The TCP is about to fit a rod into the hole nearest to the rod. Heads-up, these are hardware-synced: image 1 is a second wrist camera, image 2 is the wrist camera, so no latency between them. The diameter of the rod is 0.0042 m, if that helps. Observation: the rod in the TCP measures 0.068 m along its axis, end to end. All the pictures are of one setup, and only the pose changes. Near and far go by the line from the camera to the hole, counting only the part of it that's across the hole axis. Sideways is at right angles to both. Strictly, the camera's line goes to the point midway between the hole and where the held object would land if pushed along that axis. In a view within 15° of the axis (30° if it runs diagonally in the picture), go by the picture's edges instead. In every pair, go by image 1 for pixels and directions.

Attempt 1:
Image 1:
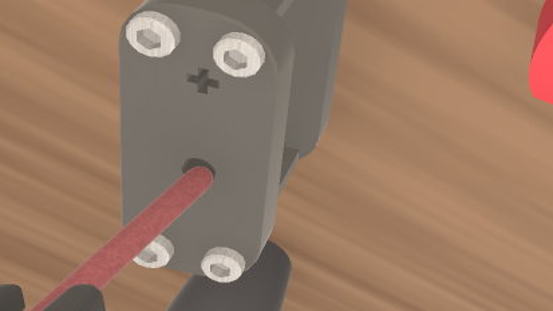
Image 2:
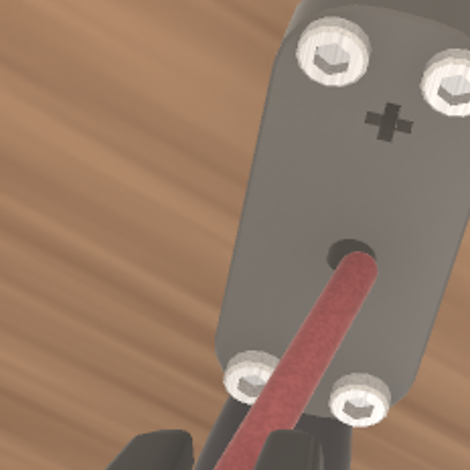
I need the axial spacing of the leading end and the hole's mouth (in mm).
0.2 mm

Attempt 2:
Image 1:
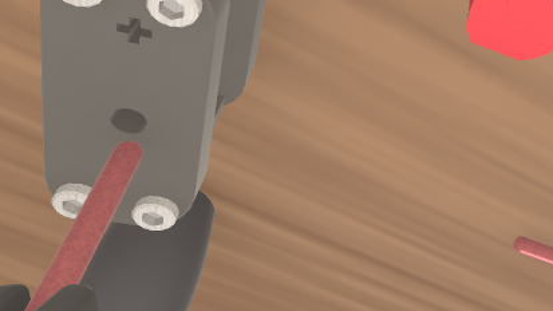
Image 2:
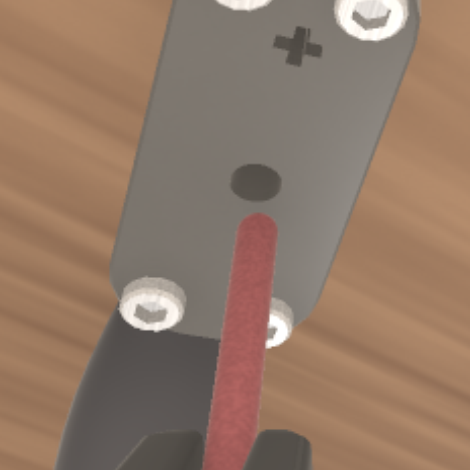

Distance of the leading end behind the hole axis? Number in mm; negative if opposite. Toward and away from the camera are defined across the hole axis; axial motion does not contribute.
2.8

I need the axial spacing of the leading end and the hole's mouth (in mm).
1.7 mm
